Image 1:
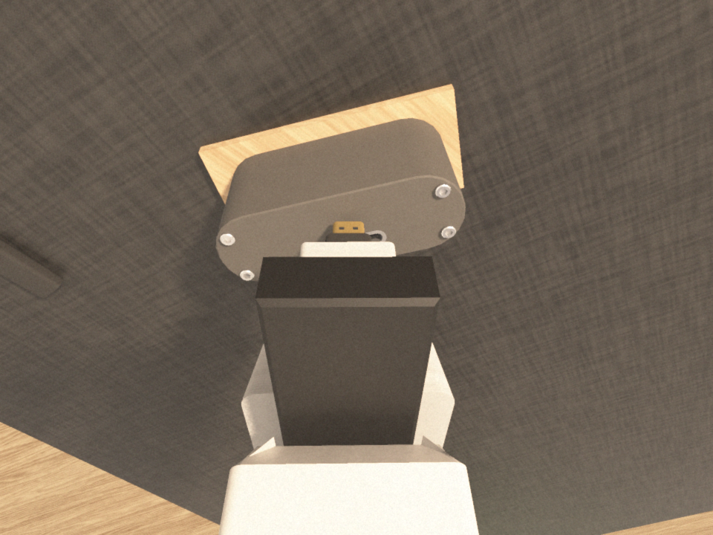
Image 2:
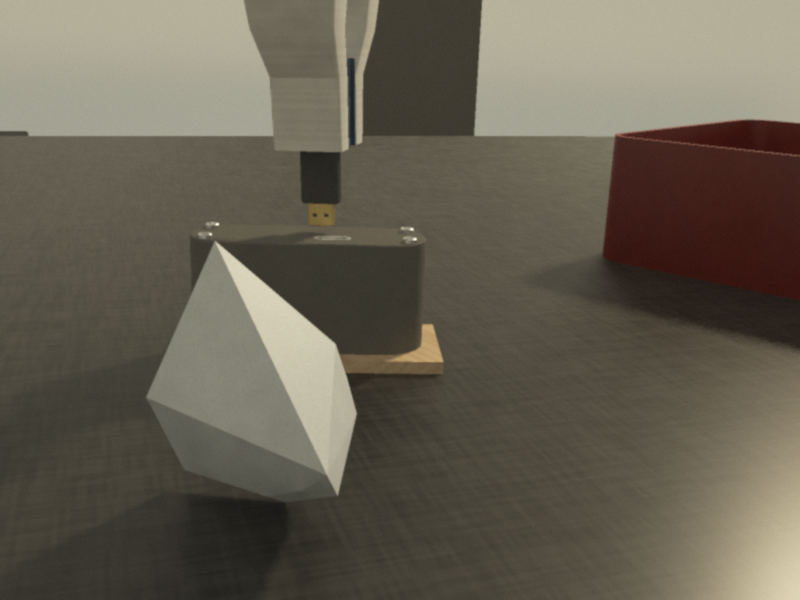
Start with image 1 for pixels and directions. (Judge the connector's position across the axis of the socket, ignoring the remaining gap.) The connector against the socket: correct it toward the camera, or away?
away
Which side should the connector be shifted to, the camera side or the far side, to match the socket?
The far side, 7.5 mm.
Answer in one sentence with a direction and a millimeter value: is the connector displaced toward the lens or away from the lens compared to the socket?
It is displaced 7.5 mm toward the lens.
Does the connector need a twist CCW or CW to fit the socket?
It needs a 14° twist CCW.
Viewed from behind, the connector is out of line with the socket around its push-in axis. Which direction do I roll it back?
Counterclockwise
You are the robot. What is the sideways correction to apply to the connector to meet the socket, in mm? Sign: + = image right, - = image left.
+4.7 mm
